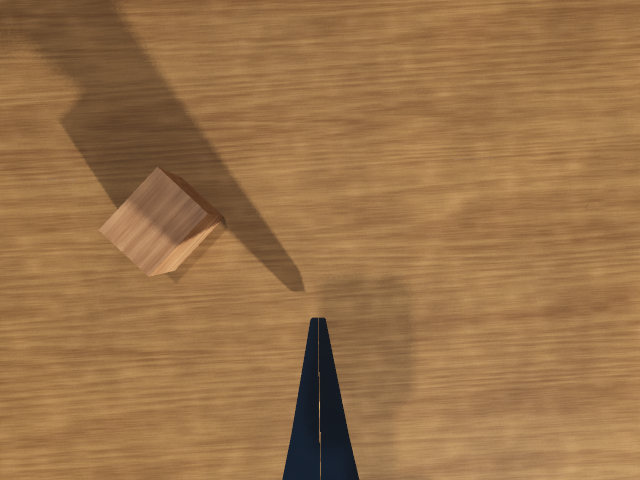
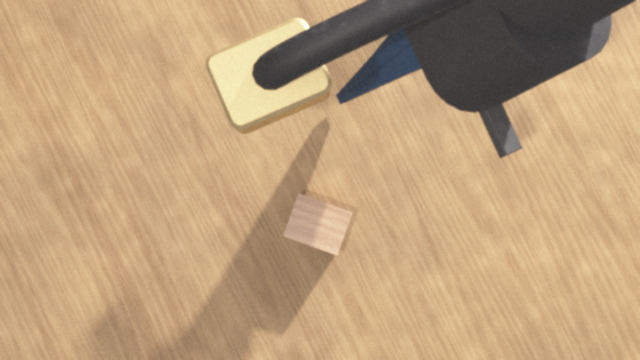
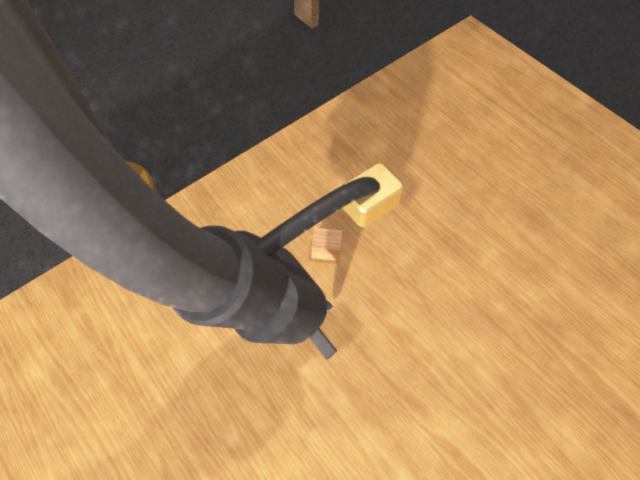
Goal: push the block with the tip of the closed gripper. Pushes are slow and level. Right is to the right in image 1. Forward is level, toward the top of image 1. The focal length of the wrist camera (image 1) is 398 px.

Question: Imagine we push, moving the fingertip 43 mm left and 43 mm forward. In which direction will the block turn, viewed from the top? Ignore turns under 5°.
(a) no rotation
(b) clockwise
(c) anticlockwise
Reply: c

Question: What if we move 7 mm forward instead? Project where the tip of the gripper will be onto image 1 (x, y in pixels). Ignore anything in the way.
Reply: [318, 304]
